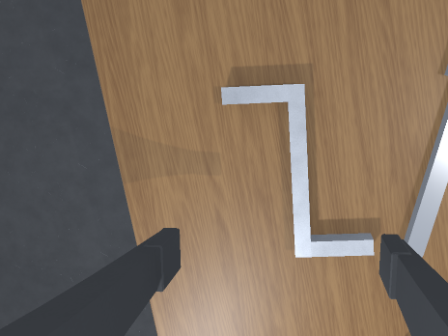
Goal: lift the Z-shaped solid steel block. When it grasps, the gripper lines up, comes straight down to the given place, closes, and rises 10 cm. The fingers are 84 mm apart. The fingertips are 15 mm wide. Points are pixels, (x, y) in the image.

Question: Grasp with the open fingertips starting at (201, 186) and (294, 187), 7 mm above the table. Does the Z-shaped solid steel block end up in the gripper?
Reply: No.
